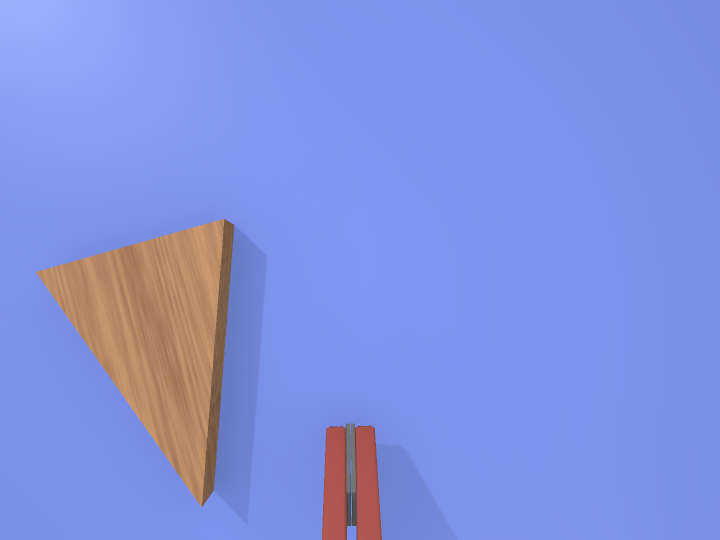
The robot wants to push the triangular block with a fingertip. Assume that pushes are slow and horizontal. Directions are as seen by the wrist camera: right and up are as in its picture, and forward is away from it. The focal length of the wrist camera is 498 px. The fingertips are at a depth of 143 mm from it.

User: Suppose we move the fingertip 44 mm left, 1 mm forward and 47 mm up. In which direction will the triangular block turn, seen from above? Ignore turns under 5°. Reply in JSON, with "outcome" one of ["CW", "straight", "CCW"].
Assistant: {"outcome": "CCW"}
